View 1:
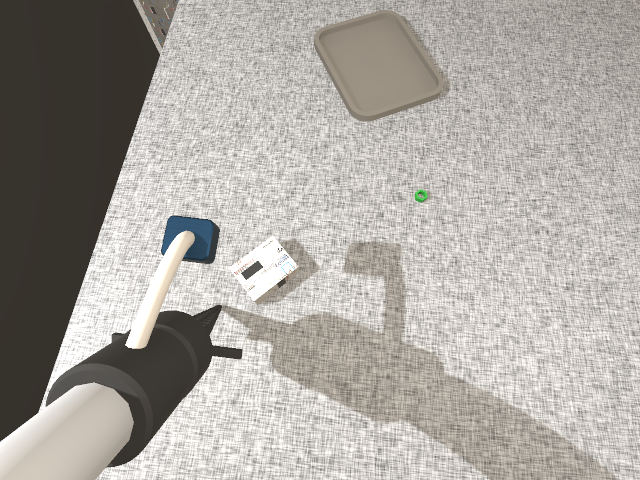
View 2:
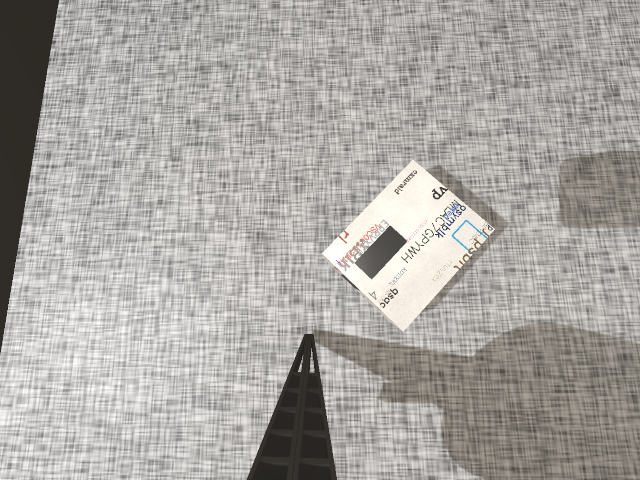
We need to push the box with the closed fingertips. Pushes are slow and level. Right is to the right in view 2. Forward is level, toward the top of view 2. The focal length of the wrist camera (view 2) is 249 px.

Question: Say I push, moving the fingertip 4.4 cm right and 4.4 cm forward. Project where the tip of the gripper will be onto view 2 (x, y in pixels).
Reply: [381, 262]

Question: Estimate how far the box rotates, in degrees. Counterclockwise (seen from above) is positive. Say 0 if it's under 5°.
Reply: 0

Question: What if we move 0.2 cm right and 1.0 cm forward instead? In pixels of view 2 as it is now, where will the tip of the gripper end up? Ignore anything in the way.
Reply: [313, 320]

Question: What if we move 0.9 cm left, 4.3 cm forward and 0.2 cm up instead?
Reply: [295, 263]
